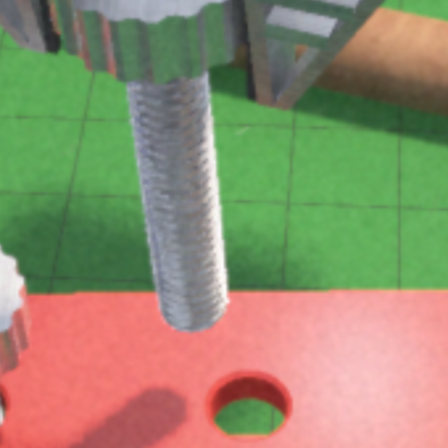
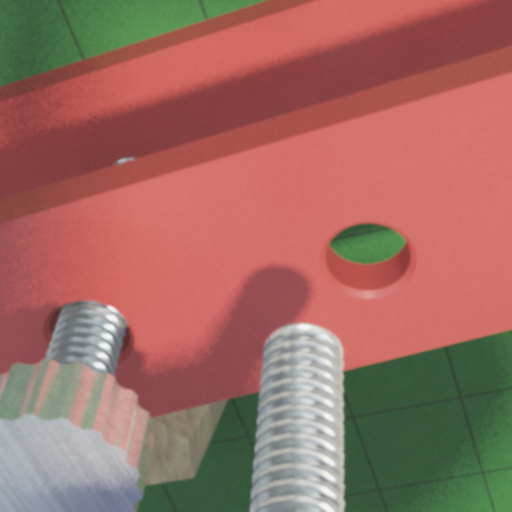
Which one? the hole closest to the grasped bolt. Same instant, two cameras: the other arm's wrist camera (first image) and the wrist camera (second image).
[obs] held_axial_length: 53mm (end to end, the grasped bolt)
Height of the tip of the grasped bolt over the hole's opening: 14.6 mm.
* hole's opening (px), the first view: (248, 405)

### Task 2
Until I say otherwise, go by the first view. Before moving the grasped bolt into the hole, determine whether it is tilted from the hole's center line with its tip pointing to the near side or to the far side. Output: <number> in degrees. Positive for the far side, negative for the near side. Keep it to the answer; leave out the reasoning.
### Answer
+3
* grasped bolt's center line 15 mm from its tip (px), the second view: (298, 484)
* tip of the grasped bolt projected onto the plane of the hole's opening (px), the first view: (198, 385)
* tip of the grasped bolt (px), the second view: (303, 349)

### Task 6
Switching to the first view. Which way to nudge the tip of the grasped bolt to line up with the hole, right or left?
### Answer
right
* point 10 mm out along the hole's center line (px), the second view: (371, 324)

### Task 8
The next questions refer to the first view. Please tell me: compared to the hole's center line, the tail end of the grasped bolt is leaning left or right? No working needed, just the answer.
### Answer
left
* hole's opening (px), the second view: (368, 261)
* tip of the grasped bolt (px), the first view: (193, 308)

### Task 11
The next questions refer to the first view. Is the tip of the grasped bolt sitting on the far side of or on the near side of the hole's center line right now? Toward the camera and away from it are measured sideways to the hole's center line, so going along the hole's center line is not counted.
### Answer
far side

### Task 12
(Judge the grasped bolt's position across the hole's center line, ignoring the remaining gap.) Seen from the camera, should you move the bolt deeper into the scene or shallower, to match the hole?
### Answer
Shallower
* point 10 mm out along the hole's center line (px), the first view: (246, 353)
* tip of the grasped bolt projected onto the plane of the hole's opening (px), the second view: (306, 254)
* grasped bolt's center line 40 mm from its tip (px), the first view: (163, 52)
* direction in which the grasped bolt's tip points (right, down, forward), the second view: [0.04, -0.53, 0.85]
